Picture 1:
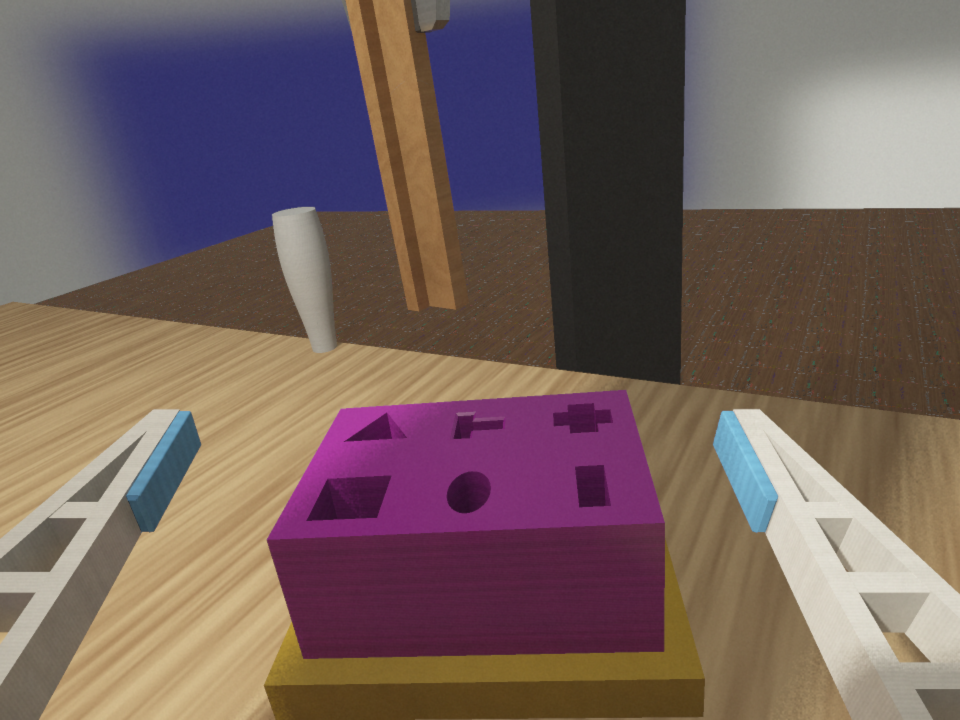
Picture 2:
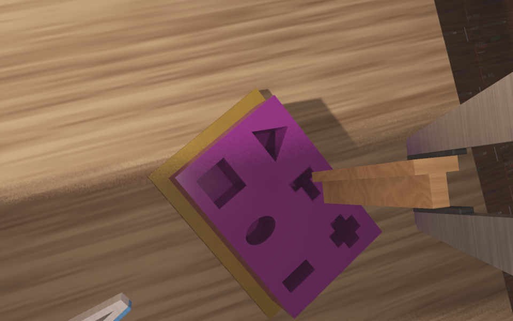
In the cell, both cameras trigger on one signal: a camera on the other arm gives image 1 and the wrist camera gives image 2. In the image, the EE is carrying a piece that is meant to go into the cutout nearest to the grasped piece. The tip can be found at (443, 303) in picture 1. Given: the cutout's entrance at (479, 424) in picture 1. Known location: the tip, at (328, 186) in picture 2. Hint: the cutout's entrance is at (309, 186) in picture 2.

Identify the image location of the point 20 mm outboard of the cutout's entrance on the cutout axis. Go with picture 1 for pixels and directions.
(471, 368)
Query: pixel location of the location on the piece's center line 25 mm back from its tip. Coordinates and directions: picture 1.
(428, 218)
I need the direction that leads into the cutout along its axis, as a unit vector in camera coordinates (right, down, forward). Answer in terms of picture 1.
[0.11, 0.91, 0.40]
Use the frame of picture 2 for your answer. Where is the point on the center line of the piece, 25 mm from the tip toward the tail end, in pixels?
(351, 185)
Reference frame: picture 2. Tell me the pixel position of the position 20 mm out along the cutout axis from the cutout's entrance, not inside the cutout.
(323, 186)
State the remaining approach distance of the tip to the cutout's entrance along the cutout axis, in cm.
4.39 cm
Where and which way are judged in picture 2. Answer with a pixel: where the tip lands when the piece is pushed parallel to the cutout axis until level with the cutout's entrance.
(296, 185)
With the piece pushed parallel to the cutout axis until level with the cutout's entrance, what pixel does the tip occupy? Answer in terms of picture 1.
(462, 433)
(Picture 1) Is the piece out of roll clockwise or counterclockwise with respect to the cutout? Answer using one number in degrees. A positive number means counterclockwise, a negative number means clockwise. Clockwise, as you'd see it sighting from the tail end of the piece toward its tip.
-35
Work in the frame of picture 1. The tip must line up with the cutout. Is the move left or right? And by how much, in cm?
0.58 cm right
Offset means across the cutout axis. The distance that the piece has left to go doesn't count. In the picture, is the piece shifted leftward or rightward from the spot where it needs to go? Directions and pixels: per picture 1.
It's shifted leftward.
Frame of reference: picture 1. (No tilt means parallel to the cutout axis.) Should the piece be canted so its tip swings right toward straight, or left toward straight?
Left
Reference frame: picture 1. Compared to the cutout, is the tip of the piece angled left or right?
Right.
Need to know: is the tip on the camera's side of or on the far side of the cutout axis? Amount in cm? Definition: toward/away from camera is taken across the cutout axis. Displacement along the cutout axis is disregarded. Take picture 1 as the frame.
0.46 cm to the camera's side
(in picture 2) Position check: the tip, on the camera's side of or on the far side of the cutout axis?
Camera's side
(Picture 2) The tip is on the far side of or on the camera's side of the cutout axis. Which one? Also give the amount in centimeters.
0.74 cm to the camera's side
